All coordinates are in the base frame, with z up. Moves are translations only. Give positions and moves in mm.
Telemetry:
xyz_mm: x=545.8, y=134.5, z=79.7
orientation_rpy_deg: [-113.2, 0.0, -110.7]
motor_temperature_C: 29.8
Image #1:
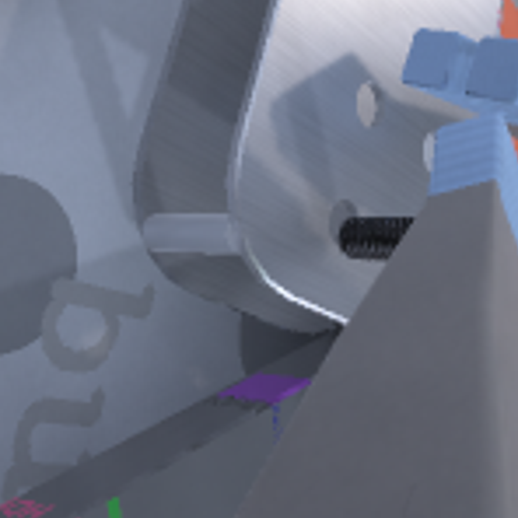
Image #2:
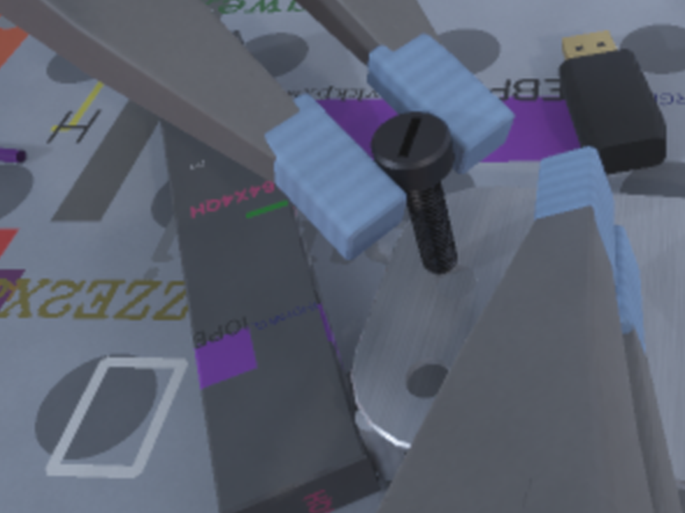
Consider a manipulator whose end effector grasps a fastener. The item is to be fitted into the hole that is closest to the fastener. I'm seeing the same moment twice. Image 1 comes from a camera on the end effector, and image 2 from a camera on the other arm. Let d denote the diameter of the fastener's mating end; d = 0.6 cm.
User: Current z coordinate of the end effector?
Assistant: 79.7

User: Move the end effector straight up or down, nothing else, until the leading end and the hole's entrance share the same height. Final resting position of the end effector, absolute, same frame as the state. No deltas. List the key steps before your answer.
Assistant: Now at x=545.8, y=134.5, z=79.7
Move by x=0.0, y=0.0, z=-2.8
x: 545.8 + 0.0 = 545.8
y: 134.5 + 0.0 = 134.5
z: 79.7 - 2.8 = 76.9
So: x=545.8, y=134.5, z=76.9

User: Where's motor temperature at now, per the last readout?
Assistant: 29.8 C

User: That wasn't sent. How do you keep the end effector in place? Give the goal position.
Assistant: x=545.8, y=134.5, z=79.7
